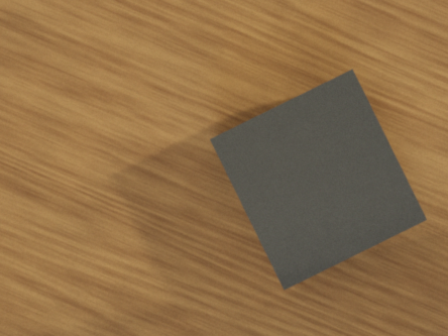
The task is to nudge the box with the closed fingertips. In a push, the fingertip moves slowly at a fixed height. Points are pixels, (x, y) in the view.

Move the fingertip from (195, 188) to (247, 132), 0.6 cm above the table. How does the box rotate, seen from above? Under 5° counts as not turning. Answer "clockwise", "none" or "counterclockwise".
clockwise
